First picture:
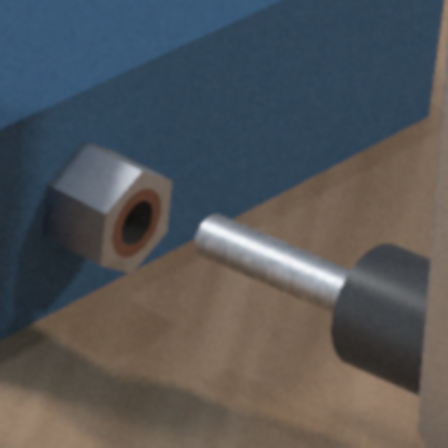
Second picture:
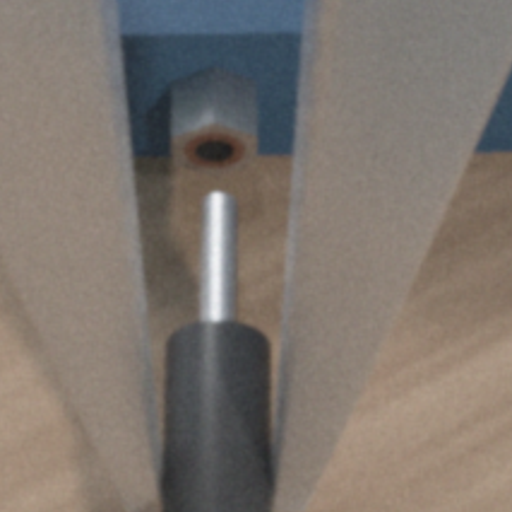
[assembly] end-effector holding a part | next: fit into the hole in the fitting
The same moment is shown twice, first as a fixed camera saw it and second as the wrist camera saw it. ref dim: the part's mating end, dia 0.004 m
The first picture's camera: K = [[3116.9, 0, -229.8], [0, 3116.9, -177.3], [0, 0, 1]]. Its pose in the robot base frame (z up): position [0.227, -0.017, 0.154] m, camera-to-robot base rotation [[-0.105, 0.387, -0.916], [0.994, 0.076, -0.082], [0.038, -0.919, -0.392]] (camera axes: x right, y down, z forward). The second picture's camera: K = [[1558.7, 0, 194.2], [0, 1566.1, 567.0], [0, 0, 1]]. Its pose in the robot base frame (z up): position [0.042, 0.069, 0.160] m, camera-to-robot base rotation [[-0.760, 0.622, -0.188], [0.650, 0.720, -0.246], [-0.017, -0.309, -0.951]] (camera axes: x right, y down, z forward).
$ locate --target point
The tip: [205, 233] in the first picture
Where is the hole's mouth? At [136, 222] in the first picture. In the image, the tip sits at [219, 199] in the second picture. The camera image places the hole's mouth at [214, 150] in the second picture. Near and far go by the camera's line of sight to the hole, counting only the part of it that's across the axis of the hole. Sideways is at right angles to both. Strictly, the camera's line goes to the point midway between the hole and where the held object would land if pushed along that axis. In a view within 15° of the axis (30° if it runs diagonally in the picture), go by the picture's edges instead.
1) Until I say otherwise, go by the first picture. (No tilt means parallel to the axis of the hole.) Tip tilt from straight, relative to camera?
3° away from the camera.
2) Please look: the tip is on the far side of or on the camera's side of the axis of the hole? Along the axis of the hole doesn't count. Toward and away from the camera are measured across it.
camera's side
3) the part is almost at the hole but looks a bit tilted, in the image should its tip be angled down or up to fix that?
its tip should be angled up.
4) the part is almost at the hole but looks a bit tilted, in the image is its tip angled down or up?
its tip is angled down.
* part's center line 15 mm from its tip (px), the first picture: [342, 292]
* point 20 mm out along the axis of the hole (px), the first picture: [315, 314]
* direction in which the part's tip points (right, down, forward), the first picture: [-0.68, -0.24, 0.69]
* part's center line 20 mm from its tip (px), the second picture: [218, 365]
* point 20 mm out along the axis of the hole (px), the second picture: [215, 317]
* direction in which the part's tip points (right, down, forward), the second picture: [0.01, -0.92, 0.38]
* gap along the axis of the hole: 7.2 mm
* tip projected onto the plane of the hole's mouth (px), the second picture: [219, 140]
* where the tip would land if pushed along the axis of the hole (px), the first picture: [142, 201]
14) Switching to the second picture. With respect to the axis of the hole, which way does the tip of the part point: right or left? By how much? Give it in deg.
1° right
